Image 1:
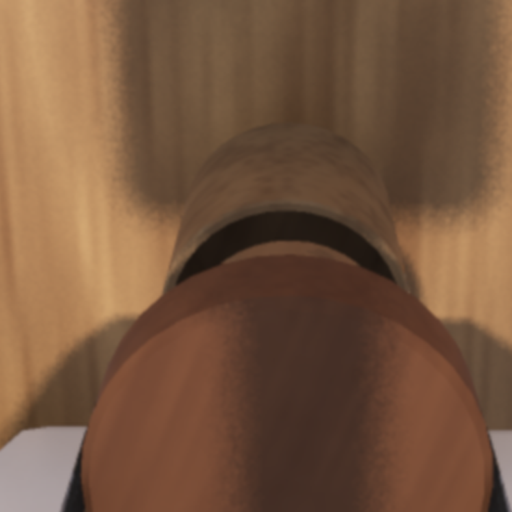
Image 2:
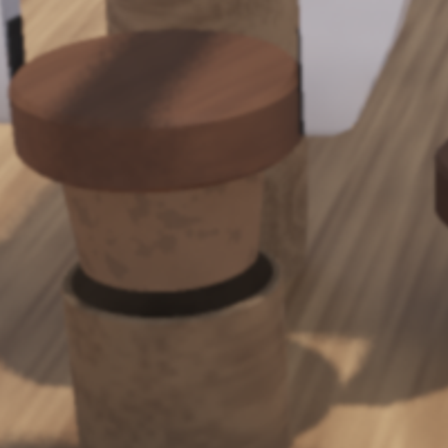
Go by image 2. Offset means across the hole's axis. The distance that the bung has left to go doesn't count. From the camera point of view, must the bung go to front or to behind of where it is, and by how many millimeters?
To front, 1 mm

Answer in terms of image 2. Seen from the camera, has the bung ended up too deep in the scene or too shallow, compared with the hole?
Too deep
